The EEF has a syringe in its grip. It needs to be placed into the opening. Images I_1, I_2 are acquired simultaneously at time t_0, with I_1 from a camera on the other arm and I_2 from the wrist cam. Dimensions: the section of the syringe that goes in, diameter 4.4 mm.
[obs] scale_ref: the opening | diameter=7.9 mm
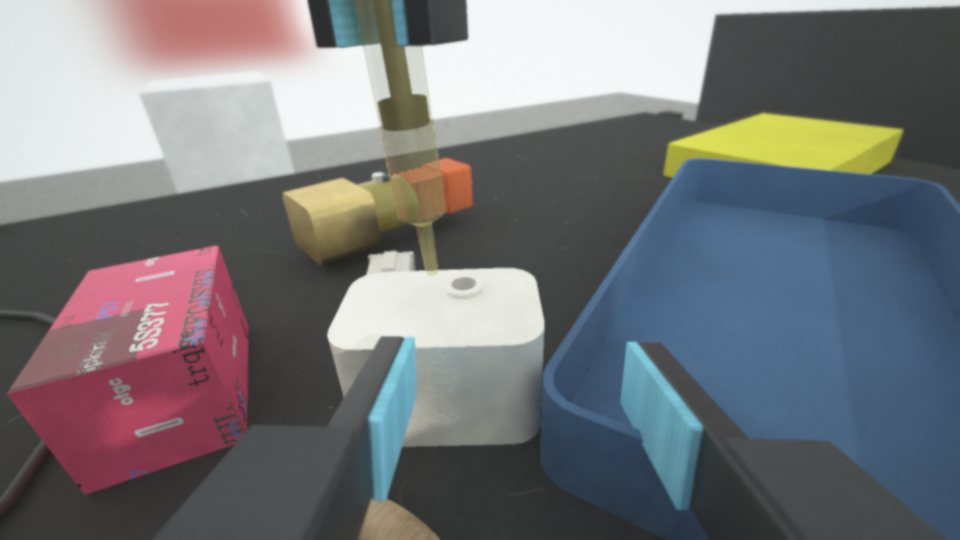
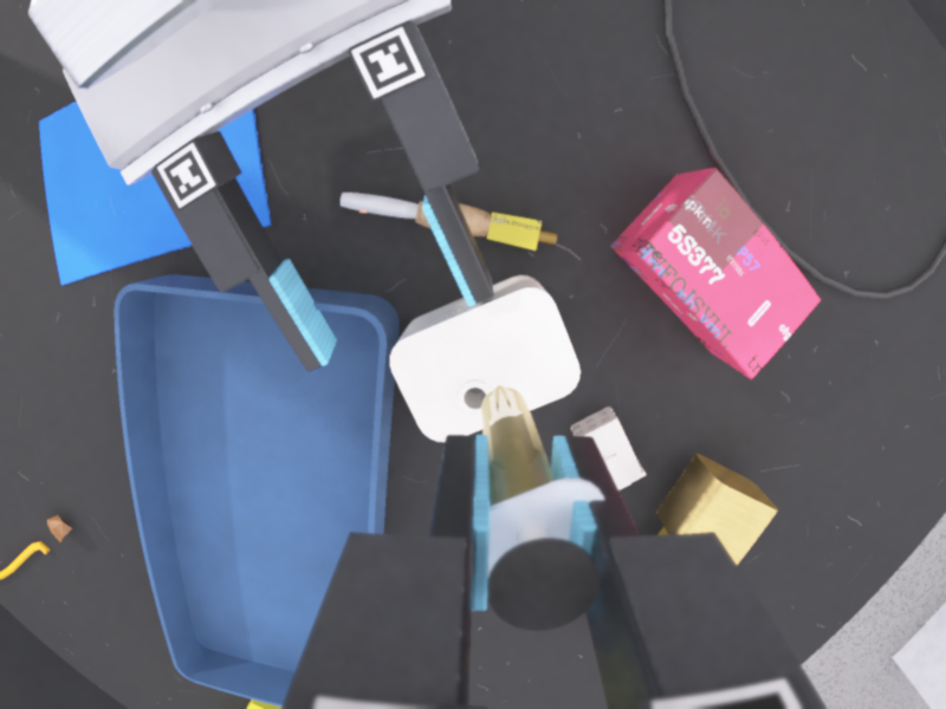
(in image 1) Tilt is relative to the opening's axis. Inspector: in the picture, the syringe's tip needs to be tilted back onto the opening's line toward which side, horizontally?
Left
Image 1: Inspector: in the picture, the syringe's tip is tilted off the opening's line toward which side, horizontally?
Right
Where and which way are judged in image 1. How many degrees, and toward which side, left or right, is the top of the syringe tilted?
3 degrees, left
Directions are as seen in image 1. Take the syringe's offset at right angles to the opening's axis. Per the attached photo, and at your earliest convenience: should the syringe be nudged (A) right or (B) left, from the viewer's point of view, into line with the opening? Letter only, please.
A
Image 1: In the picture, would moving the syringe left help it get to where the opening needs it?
No
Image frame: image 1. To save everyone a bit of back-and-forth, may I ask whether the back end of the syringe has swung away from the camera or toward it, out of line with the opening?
Toward
